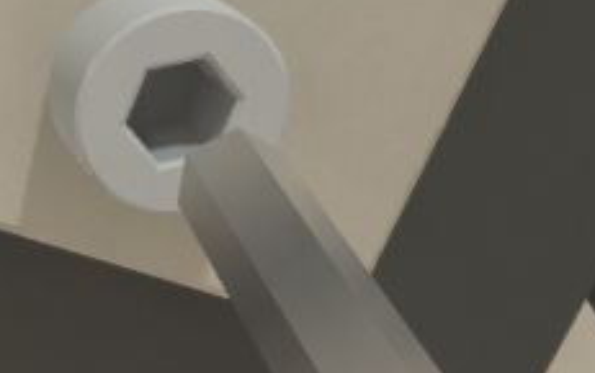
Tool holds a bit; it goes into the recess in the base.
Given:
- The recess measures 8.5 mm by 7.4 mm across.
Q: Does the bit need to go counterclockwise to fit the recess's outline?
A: No
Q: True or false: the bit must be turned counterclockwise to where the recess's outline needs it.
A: False
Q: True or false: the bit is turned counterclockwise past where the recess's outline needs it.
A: True
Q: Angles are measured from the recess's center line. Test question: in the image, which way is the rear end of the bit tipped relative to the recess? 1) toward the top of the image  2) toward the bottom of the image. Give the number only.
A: 2
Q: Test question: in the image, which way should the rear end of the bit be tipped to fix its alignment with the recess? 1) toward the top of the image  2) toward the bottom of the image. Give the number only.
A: 1
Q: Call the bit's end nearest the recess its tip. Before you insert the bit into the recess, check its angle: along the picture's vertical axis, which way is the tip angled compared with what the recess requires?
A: Up
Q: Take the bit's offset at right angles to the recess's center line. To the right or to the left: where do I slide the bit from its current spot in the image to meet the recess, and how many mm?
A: To the left, 1.2 mm
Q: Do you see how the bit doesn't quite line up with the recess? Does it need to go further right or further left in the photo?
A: It needs to go further left.
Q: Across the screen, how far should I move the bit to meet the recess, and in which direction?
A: 1.2 mm to the left
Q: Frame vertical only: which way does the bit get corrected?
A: Toward the top
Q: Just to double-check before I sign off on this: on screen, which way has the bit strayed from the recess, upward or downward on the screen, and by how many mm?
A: Downward, 2.5 mm
